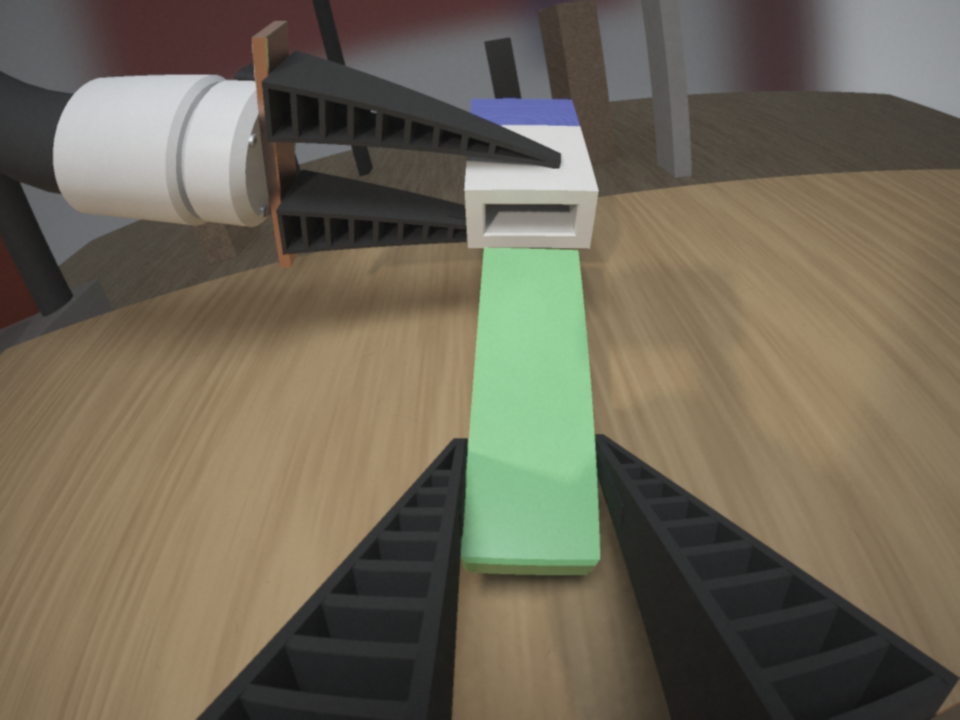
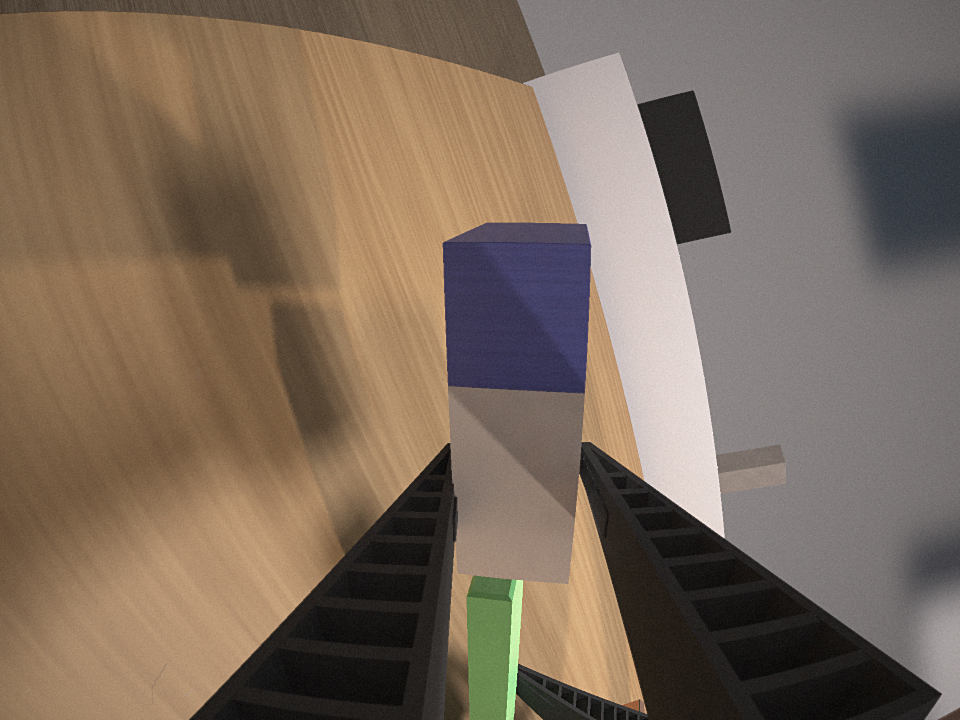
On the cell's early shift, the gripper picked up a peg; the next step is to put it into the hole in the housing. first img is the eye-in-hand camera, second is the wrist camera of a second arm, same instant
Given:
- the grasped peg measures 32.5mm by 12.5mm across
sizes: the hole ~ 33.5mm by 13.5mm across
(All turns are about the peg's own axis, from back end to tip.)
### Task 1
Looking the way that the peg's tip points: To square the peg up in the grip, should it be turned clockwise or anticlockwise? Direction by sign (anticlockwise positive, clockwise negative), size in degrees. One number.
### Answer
0

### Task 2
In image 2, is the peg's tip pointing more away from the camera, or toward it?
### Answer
Toward
